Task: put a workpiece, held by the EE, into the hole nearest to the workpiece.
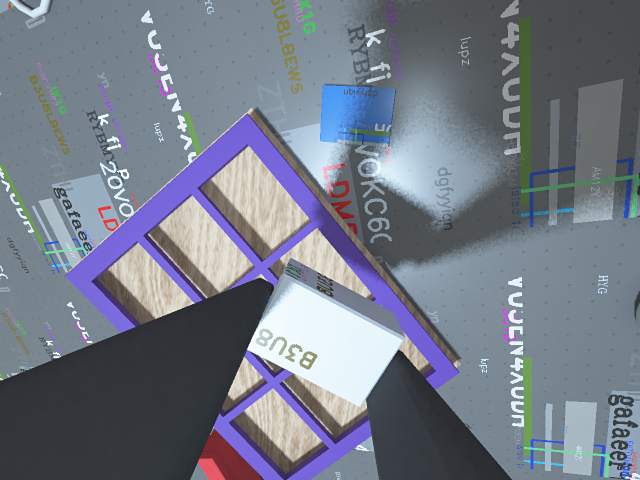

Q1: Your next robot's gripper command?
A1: Roll the workpiece 21.8° clockwise, as seen from its tail end. Then slide it straight in.
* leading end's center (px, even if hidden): [324, 315]
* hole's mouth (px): [322, 283]
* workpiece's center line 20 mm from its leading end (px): [323, 342]
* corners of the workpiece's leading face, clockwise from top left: [291, 260], [389, 312], [354, 368], [259, 319]
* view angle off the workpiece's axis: 23.9°
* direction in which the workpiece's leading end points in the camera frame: [0.02, -0.19, 0.98]
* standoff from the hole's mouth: 42.0 mm
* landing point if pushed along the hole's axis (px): [323, 283]
